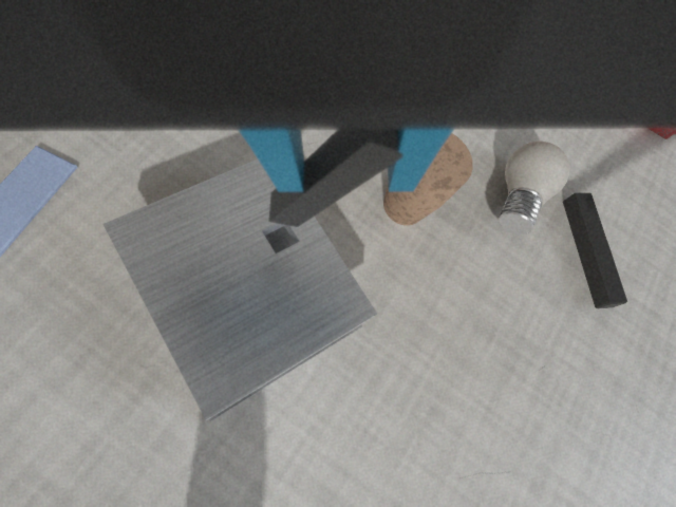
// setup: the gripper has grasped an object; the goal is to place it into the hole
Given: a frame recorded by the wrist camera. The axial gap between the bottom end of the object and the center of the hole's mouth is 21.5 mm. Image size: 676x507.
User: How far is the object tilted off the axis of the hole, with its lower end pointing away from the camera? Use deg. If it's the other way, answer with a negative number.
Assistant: 4
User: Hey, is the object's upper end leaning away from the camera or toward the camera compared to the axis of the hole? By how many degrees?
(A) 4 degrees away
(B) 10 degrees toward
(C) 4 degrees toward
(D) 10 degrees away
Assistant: C
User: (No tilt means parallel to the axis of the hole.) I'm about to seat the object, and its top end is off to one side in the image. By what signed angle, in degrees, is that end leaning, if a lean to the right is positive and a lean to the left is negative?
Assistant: 18°
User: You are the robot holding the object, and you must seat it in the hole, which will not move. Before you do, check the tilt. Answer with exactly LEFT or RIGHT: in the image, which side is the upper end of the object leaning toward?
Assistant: RIGHT
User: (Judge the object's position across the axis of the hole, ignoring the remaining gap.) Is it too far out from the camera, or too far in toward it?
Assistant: Too far in toward the camera, 2 mm.
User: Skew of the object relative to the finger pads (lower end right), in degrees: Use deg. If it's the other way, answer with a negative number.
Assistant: -29
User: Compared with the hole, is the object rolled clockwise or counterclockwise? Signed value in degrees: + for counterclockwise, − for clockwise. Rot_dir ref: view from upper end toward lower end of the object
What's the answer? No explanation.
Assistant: -32
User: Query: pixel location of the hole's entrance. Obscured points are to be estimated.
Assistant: [280, 236]
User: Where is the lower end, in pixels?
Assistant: [283, 210]
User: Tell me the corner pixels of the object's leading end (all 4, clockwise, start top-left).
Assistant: [272, 195], [296, 201], [294, 225], [270, 220]
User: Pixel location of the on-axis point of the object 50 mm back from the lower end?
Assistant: [383, 131]
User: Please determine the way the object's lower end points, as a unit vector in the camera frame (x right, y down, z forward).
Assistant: [-0.47, 0.21, 0.85]
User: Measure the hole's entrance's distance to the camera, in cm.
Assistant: 14.8 cm
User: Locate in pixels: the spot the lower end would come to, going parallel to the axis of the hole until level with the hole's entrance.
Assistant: [277, 240]
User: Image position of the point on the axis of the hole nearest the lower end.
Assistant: [286, 206]
